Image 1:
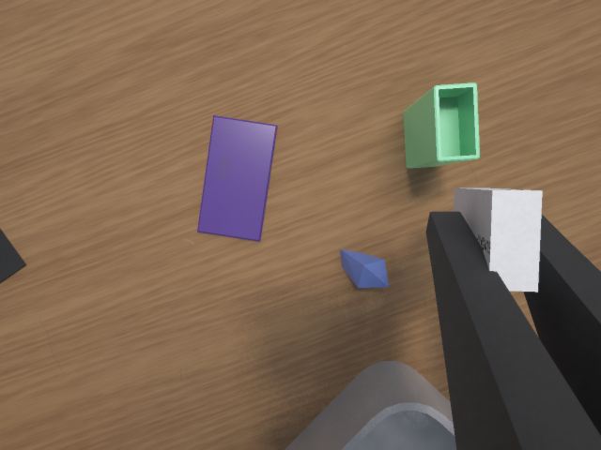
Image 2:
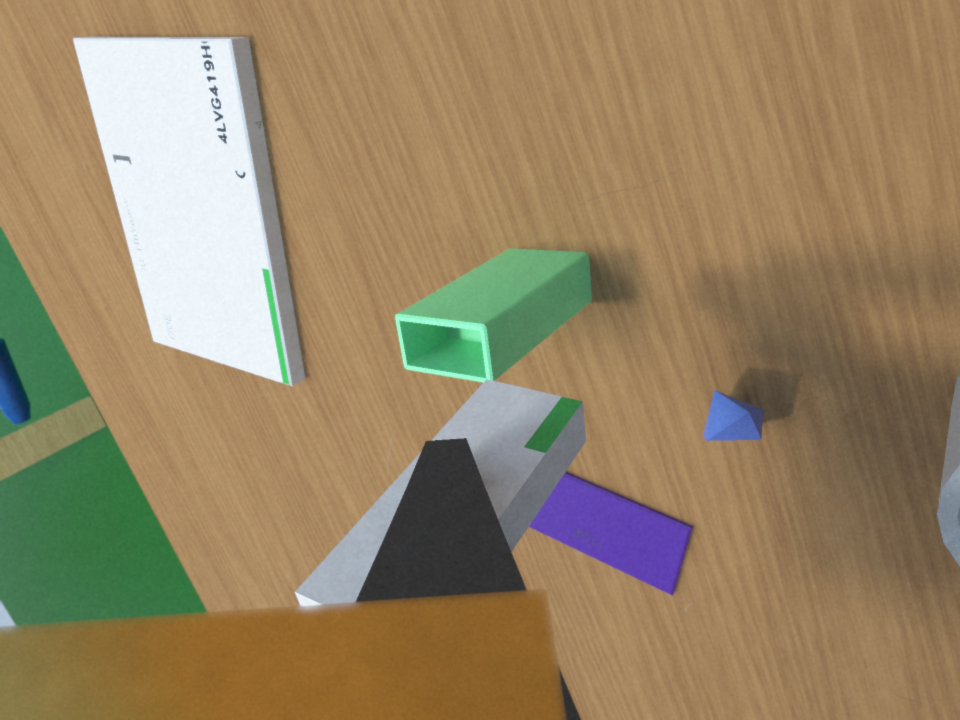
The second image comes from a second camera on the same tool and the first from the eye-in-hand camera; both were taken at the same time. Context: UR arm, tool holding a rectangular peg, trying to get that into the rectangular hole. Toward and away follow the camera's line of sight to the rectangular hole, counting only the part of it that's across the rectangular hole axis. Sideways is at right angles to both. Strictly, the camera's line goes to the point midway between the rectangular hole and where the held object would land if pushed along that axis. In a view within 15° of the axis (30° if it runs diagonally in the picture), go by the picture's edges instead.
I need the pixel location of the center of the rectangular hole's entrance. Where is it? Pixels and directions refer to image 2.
(441, 348)
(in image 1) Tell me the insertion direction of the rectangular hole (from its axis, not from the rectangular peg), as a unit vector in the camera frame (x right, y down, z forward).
[0.01, -0.07, 1.00]
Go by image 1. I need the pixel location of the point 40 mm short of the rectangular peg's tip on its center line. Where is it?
(506, 237)
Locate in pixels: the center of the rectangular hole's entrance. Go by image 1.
(457, 122)
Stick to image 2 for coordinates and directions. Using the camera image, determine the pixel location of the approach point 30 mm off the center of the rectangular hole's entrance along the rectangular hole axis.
(335, 422)
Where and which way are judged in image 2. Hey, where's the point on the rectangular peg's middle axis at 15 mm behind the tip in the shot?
(488, 469)
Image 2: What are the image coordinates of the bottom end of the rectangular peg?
(535, 409)
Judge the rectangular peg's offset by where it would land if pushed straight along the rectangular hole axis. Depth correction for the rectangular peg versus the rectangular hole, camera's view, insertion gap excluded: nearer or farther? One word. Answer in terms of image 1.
farther
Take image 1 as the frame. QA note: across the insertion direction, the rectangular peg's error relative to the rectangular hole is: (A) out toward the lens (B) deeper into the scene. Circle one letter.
A
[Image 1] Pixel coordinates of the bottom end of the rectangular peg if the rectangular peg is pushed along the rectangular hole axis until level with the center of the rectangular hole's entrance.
(454, 218)
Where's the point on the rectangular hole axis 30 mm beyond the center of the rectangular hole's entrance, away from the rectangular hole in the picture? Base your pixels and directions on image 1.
(498, 104)
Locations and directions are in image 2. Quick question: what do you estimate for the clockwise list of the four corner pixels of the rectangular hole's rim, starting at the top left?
(399, 320), (480, 330), (486, 378), (407, 365)
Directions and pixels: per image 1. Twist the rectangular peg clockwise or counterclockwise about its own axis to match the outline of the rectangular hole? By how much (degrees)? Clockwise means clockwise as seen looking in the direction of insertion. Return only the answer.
Counterclockwise, 4.1°
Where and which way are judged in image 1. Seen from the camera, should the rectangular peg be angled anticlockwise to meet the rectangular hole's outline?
Yes
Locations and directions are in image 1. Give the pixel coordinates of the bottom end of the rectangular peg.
(468, 220)
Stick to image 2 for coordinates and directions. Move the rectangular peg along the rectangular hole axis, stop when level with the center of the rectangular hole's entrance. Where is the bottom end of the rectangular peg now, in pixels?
(569, 377)
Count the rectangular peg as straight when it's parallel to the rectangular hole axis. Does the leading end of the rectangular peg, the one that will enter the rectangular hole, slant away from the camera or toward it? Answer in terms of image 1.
away
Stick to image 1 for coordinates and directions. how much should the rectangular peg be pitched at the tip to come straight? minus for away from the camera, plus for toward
+8.7°
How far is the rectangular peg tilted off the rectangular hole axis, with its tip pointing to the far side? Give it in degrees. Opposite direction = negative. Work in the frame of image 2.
-5.4
